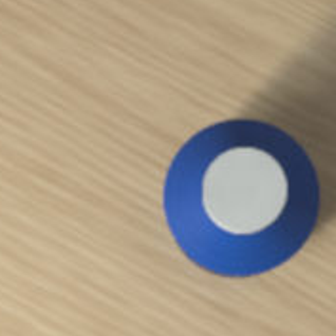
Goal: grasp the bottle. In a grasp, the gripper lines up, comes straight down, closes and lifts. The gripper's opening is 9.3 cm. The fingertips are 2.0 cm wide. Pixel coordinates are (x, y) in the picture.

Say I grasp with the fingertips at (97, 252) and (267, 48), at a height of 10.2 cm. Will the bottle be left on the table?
Yes.
